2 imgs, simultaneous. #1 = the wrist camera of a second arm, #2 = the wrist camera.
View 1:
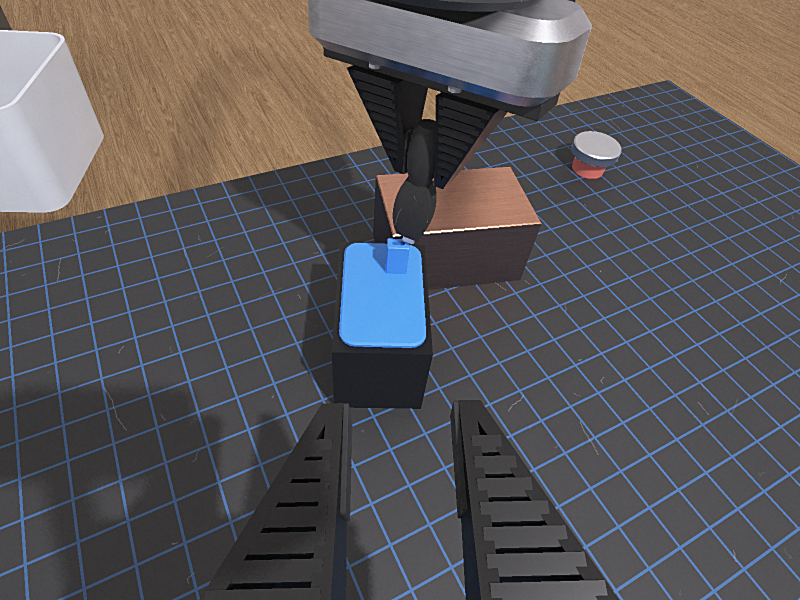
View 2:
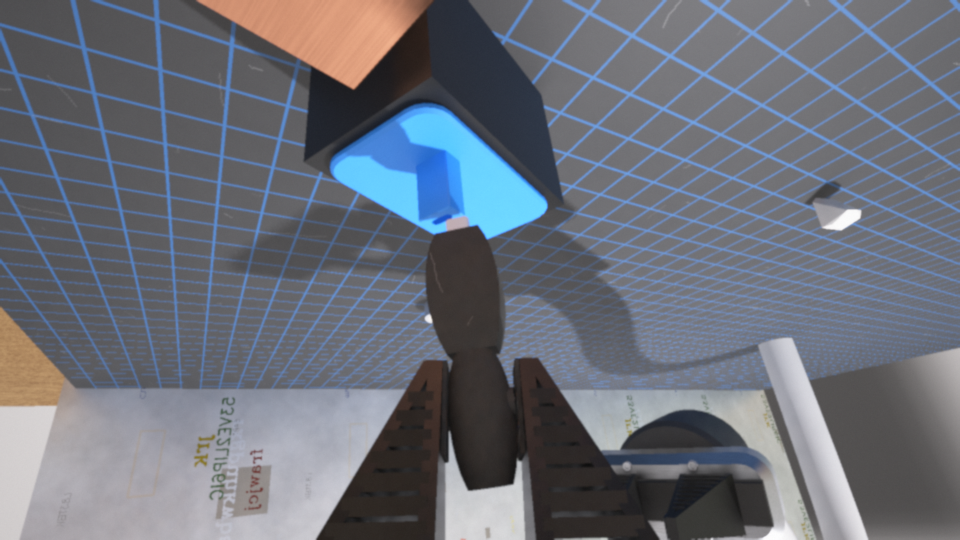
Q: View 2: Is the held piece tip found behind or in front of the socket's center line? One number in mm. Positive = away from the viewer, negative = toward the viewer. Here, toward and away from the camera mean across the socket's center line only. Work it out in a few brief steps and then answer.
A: View 2: leading end at (457, 219), socket at (442, 219)
View 1: leading end at (408, 241), socket at (398, 243)
Let g be the gap along the axis, d the offset away from view 2's camera, and s the offset to the right in view 2
s ≈ 4.0 mm
In view 2 it looks 0.3 mm out along the axis: 0.85 g + 0.52 d - 0.01 s = 0.3
In view 1 it looks 1.6 mm out along the axis: 0.72 g - 0.6 d - 0.35 s = 1.6
Solving: g = 2.0 mm, d = -2.6 mm
=> -2.6
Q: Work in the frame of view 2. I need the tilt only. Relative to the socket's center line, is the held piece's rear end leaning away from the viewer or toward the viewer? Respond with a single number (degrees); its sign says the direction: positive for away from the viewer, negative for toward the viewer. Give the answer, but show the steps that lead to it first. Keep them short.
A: If it were straight, the held piece would be seen about 59° from end-on
It's seen about 56° from end-on
Its rear end leans 59 - 56 = 3° toward the viewer, so its leading end points away from the viewer
=> -3
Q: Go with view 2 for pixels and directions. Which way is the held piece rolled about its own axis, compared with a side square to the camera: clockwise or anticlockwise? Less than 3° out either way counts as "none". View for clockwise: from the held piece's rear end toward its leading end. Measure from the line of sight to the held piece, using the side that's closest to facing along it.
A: Anticlockwise
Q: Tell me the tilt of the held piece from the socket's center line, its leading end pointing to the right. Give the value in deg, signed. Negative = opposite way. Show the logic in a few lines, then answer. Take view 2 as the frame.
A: Leading end at (457, 219)
50 mm back along its center line: (481, 411)
If it were straight, that would be at (474, 413)
The difference has a component of 6.7 px to the right
At about 4.56 px/mm, that's 6.7 / 4.56 = 1.5 mm
Its rear end leans asin(1.5 / 50) = 2° that way, so its leading end points to the left
=> -2
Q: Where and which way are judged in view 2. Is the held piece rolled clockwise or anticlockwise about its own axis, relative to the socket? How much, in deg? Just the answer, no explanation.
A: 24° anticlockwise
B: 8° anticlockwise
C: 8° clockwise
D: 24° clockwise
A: D
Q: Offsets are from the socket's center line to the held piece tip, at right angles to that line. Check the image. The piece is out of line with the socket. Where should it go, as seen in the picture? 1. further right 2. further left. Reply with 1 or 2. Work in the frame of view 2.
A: 2
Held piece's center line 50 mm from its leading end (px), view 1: (424, 156)
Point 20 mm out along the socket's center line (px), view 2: (447, 286)
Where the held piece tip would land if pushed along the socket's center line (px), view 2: (456, 213)
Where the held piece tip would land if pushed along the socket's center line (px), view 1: (408, 244)
